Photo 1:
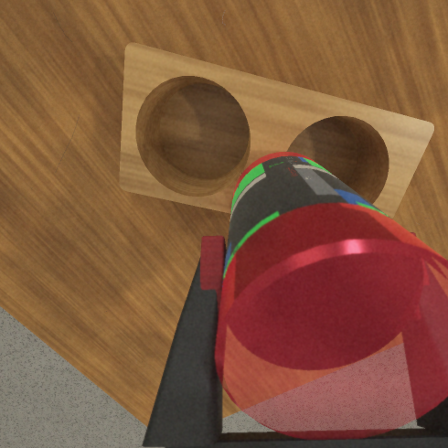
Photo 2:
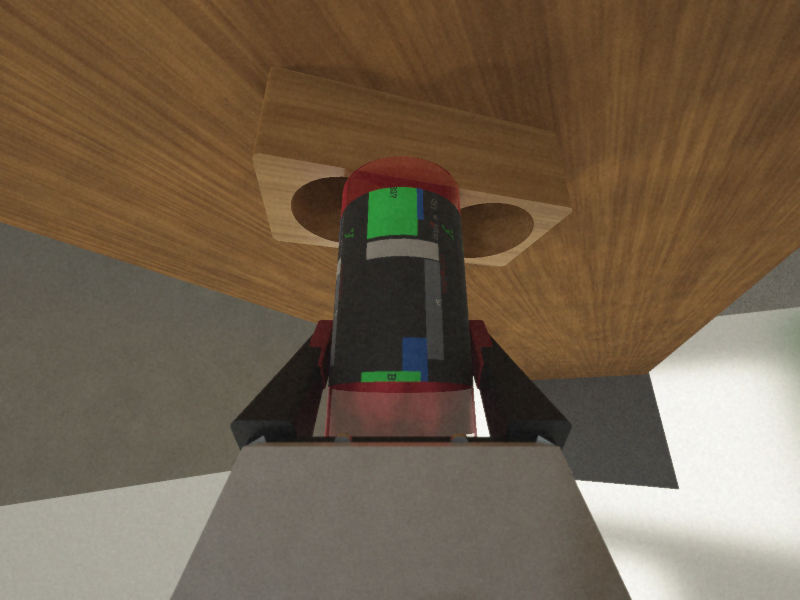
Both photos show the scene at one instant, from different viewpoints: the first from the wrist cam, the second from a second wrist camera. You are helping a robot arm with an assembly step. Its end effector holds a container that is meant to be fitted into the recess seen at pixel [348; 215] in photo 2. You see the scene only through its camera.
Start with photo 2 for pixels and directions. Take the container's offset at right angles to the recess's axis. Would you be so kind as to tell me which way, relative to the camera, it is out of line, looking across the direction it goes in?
Toward the camera
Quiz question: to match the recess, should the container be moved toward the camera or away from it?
Away from it
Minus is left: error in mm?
30.3 mm
